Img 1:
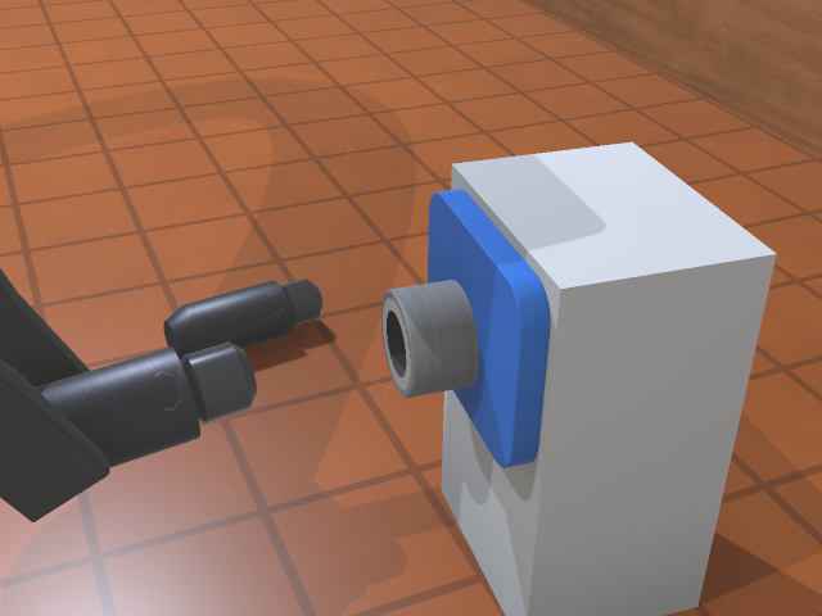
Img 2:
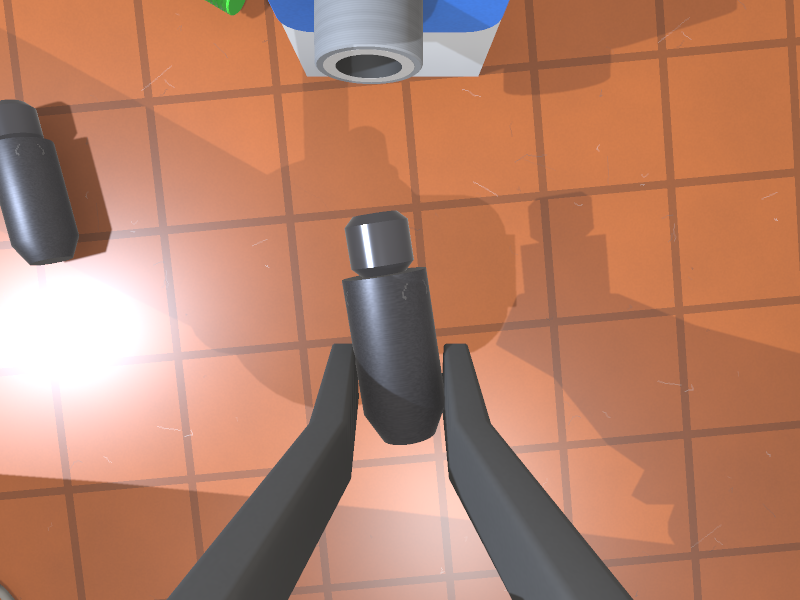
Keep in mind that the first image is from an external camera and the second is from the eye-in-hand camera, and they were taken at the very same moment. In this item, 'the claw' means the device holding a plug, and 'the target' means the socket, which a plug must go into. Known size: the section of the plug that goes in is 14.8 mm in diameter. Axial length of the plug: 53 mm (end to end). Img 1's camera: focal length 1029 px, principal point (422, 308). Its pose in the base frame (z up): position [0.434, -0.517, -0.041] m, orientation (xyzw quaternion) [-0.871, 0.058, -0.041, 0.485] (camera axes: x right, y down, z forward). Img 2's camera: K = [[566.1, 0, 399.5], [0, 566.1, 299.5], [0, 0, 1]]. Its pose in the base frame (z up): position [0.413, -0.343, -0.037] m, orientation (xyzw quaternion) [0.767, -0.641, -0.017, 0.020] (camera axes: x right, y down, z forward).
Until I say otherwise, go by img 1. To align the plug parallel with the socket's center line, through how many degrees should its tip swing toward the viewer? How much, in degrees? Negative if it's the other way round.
5
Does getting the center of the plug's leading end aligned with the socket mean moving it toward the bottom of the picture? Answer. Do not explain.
No
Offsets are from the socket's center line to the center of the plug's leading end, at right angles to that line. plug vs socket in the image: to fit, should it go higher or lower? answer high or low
high
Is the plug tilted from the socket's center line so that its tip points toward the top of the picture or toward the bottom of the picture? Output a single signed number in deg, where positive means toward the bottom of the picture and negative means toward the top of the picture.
-8
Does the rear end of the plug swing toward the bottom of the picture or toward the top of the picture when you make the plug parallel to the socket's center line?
Up
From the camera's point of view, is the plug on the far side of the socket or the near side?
The near side
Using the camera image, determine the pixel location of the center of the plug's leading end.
(248, 372)
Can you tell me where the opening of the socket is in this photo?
(396, 344)
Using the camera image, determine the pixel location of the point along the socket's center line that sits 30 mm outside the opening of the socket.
(262, 366)
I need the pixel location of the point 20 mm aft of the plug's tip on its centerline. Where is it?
(156, 401)
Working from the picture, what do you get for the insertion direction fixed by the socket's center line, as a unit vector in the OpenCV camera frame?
[0.95, -0.15, 0.28]
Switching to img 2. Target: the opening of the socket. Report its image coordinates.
(368, 66)
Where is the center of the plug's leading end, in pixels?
(374, 213)
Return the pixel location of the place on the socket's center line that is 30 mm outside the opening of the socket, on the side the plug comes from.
(369, 199)
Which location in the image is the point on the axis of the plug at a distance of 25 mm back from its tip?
(391, 319)
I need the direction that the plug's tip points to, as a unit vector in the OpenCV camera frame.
[-0.15, -0.98, -0.11]
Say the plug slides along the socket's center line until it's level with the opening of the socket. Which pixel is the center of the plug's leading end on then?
(374, 66)
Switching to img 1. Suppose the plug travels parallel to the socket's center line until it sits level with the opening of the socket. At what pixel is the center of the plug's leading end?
(397, 346)
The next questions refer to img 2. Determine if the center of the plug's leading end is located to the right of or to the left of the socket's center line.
Right
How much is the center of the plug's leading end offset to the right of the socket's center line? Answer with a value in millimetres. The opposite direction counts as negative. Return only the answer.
1
